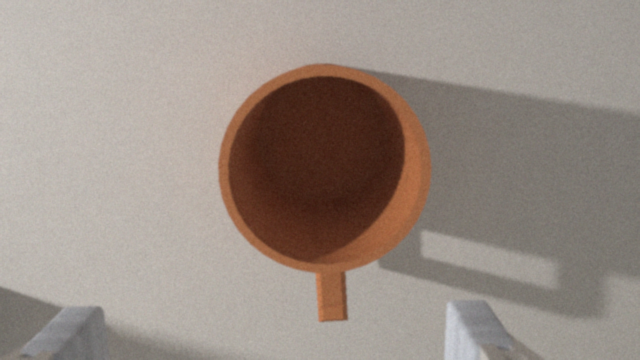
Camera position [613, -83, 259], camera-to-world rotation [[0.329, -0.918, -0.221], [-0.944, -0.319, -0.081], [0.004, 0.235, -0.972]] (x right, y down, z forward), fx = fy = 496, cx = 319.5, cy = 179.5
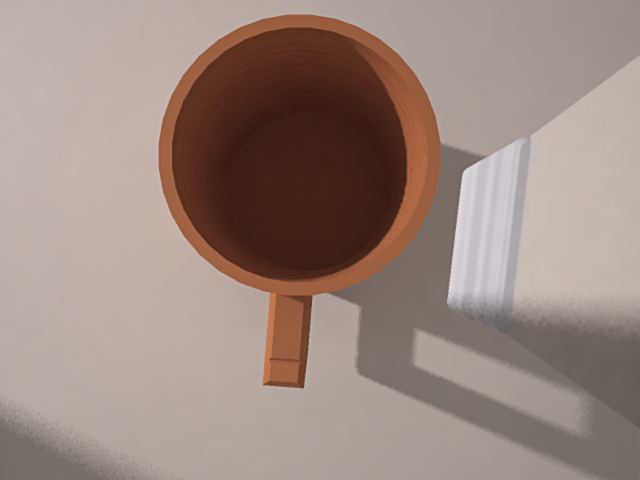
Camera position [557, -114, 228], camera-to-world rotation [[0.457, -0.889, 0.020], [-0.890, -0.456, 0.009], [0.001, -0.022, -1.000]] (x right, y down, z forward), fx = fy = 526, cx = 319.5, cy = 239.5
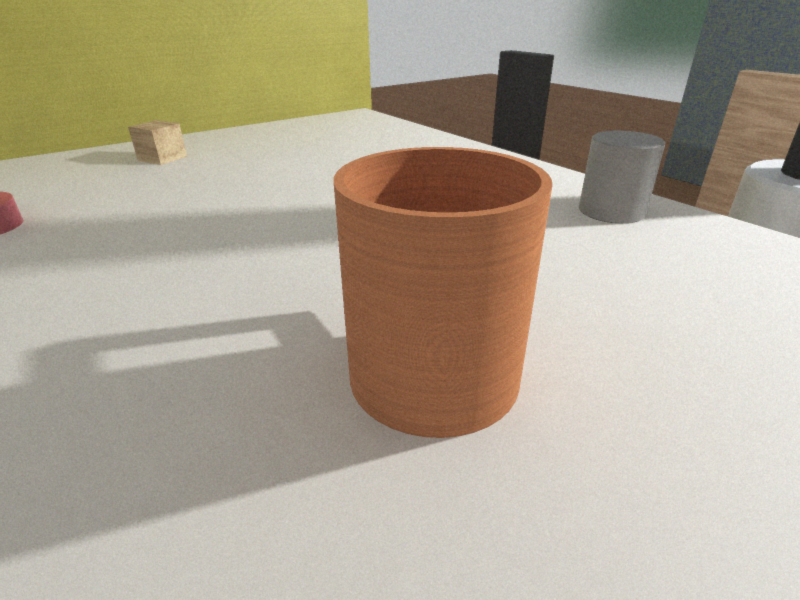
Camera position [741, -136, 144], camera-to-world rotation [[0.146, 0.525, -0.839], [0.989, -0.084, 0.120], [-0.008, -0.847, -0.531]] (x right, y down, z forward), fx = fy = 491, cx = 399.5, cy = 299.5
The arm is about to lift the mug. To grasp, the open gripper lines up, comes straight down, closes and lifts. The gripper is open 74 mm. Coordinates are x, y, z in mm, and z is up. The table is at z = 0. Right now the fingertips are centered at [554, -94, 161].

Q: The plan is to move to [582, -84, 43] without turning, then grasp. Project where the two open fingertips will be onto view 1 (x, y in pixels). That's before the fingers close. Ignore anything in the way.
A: [213, 131] and [382, 129]

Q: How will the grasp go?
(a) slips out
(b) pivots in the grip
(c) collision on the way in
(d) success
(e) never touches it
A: c
